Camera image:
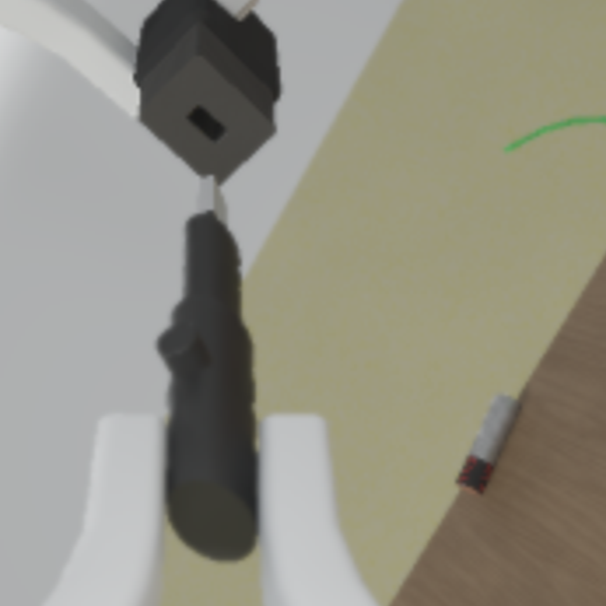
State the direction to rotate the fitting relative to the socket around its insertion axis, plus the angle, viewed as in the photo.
counterclockwise, 24°
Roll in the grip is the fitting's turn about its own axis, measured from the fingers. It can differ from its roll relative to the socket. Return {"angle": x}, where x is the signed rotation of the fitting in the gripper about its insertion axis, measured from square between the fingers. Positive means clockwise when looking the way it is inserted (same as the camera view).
{"angle": -22}
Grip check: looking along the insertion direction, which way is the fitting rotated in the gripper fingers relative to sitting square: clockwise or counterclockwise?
Counterclockwise
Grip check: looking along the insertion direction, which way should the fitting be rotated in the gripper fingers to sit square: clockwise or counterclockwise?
Clockwise
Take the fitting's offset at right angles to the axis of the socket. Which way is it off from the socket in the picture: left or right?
Right
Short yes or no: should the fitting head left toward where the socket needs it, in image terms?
Yes
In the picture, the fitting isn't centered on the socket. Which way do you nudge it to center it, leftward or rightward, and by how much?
Leftward, 0.9 mm
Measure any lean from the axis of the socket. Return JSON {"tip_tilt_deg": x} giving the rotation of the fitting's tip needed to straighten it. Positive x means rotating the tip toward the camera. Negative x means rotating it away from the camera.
{"tip_tilt_deg": -7}
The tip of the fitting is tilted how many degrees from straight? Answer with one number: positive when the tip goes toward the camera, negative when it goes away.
+7°
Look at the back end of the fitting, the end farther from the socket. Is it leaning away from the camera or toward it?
Away
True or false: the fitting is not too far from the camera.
False
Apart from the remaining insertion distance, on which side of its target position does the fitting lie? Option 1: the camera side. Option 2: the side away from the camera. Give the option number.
2
